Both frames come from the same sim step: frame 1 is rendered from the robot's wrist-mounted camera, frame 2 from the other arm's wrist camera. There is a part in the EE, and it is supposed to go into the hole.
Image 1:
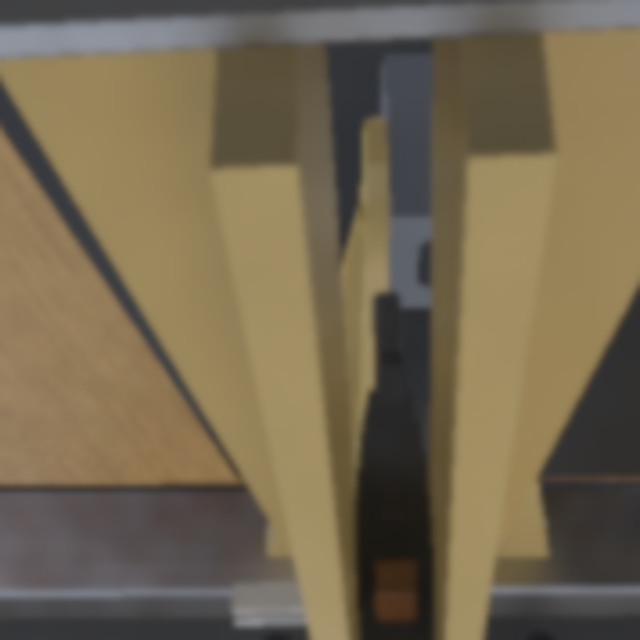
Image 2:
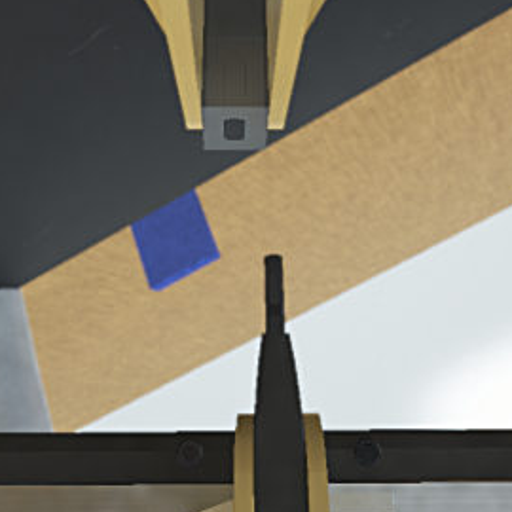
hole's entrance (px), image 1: (433, 264)
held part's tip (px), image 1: (387, 312)
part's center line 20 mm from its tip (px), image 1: (393, 506)
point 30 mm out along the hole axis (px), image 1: (448, 514)
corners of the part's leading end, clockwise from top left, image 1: (371, 291), (401, 289), (402, 332), (373, 333)
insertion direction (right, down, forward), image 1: [-0.01, -0.86, 0.51]
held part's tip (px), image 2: (273, 261)
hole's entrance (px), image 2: (235, 129)
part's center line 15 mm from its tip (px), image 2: (277, 378)
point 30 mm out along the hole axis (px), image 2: (235, 362)
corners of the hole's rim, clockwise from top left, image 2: (223, 118), (246, 118), (246, 140), (224, 140)
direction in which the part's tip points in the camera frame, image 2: [0.00, -0.82, 0.57]
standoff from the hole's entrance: 15 mm
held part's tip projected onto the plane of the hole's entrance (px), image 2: (270, 159)
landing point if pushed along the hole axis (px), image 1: (383, 189)

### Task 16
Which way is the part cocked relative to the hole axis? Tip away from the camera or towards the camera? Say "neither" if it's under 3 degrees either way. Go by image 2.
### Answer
neither

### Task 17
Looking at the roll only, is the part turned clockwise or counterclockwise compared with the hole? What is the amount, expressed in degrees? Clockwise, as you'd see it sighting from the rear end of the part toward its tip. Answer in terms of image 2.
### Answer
3 degrees counterclockwise

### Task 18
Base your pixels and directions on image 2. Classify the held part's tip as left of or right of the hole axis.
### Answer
right

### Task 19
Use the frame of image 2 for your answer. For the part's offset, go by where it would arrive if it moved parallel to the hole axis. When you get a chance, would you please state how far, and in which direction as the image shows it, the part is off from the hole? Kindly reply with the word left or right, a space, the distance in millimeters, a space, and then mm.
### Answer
right 5 mm

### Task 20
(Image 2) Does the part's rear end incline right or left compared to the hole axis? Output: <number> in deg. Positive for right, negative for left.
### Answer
0

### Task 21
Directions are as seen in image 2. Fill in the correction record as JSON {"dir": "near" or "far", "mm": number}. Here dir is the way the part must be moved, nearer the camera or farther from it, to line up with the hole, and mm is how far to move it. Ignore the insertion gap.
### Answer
{"dir": "near", "mm": 9}
